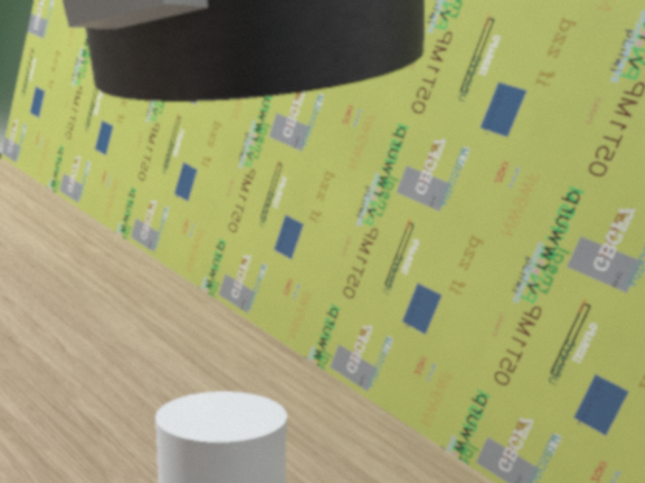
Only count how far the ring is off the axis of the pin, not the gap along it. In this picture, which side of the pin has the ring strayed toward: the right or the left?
It has strayed toward the right.
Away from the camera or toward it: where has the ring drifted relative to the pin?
Toward it
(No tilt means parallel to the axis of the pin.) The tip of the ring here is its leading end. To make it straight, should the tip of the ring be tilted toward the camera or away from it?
The tip should be tilted 8° toward the camera.
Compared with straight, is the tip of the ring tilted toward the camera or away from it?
The tip is tilted 8° away from the camera.
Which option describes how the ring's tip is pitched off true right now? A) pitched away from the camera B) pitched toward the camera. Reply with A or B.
A
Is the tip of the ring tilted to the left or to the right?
The tip is tilted to the right.
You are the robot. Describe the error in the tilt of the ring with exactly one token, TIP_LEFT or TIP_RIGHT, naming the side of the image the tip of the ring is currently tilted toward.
TIP_RIGHT
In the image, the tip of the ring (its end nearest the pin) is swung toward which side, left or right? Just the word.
right
